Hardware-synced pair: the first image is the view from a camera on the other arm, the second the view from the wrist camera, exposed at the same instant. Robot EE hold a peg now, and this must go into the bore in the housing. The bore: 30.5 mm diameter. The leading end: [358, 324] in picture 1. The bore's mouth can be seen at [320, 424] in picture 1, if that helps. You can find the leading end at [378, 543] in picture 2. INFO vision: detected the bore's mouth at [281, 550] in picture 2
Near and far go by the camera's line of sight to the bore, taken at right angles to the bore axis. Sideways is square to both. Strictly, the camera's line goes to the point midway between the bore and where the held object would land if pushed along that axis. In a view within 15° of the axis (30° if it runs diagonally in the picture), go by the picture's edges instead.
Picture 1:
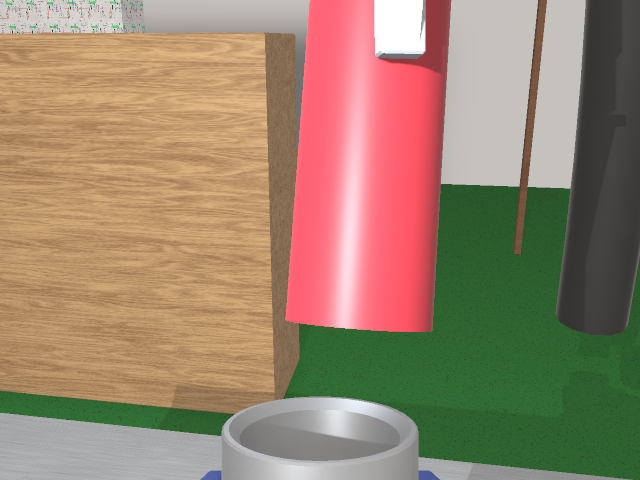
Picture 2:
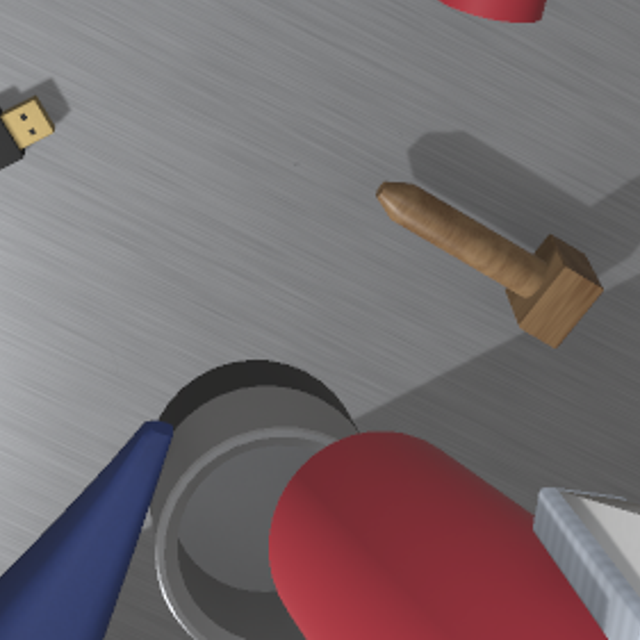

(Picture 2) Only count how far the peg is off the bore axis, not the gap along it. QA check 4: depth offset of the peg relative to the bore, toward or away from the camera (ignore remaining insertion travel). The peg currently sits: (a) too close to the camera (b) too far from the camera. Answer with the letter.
a

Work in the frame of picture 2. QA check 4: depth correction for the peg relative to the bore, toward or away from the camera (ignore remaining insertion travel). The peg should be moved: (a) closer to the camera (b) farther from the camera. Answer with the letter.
b

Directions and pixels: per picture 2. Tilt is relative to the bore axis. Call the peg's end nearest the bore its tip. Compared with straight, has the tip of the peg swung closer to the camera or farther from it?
farther

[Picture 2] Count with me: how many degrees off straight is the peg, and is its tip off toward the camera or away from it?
2.7 degrees, away from the camera.

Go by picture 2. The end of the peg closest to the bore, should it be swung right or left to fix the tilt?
It should be swung right.

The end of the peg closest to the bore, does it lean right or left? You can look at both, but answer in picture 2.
It leans left.
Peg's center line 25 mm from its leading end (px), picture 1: [366, 205]
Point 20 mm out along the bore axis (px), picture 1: [320, 320]
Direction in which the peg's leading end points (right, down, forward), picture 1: [-0.07, 0.99, -0.07]
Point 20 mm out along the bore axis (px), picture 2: [300, 611]
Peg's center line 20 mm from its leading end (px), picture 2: [426, 592]
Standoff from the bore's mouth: 17 mm
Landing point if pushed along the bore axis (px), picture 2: [355, 496]
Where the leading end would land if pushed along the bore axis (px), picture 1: [358, 406]

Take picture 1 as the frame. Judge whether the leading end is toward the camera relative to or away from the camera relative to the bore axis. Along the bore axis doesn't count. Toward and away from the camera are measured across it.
Away
